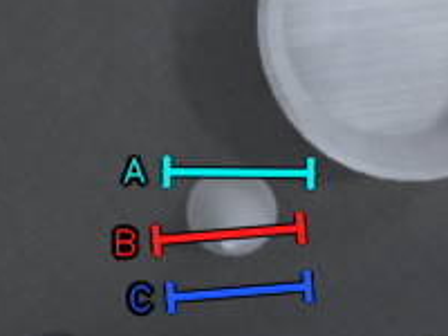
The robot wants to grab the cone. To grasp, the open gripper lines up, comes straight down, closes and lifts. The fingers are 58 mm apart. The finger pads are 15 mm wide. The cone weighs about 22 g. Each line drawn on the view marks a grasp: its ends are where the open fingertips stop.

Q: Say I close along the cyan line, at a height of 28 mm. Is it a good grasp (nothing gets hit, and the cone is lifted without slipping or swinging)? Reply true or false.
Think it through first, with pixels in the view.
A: Open fingertips: (166, 171) and (310, 173)
Way in: clear.
Between the pads: nothing. They close 6 mm to the side of it.
Answer: false
